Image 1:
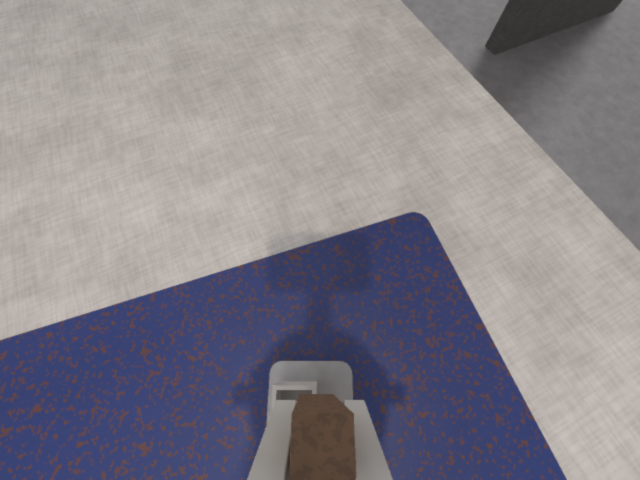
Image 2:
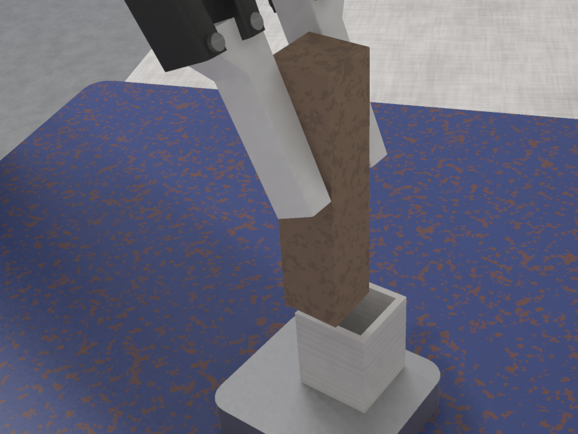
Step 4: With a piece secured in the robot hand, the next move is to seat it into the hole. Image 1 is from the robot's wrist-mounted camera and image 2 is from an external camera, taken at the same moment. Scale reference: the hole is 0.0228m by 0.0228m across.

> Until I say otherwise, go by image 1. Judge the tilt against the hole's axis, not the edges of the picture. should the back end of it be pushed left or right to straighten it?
left

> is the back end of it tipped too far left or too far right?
right

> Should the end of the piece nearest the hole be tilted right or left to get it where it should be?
right

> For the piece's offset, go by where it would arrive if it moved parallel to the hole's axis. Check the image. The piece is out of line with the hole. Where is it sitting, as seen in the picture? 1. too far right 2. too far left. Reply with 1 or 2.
1

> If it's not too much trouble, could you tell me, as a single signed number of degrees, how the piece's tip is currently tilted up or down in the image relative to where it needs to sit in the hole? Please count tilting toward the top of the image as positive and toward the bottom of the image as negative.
-2.1°

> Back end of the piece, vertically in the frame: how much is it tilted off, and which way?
2.1°, up
